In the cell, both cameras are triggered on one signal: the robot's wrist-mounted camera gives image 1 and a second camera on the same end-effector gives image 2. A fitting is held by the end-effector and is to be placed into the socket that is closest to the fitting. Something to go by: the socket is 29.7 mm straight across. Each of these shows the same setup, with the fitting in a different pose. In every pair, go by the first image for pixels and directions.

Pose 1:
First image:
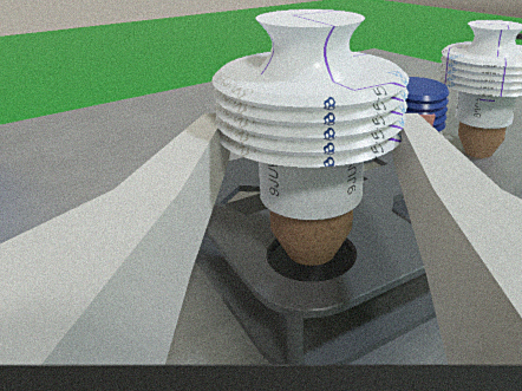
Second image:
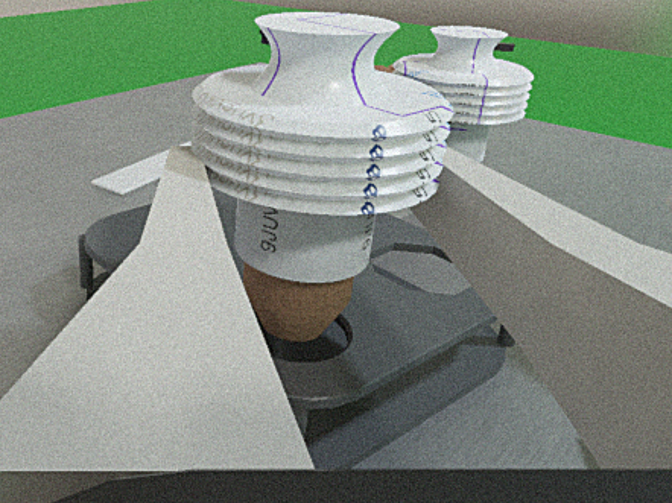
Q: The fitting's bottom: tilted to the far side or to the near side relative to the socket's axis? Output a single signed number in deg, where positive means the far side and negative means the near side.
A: 0

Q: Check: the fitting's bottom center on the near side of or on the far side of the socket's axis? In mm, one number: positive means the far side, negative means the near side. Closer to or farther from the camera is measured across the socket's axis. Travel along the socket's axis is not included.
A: 0.0

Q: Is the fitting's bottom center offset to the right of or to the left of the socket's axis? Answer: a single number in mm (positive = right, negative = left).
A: 0.0

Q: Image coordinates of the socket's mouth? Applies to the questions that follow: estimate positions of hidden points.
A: [311, 252]

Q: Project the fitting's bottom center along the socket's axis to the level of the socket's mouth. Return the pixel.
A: [311, 252]

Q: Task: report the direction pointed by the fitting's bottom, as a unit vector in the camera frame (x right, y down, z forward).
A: [0.00, 0.92, 0.40]

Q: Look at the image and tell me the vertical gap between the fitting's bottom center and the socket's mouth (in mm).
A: 0.8 mm

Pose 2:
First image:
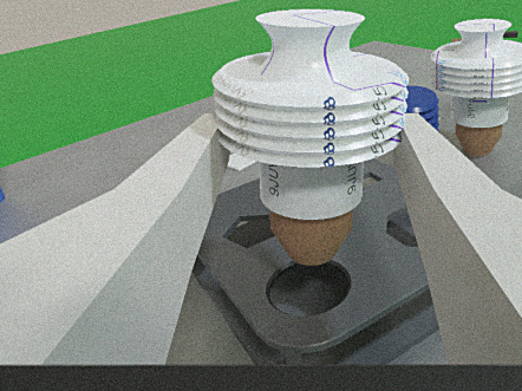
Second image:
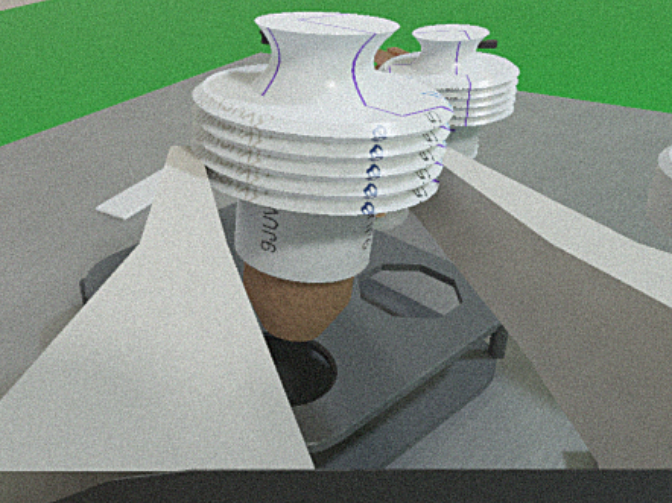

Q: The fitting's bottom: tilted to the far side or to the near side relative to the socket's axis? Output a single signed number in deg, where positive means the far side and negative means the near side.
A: -2

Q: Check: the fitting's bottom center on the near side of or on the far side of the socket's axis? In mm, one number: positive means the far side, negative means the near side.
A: -2.9

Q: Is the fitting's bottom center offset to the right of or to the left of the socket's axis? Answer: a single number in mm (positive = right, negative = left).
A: 2.8

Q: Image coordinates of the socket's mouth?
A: [308, 284]

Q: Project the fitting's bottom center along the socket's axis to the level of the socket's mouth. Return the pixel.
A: [316, 288]

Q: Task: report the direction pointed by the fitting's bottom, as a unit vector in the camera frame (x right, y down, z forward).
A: [0.00, 0.92, 0.40]

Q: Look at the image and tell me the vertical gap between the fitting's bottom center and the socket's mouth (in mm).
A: 16.9 mm
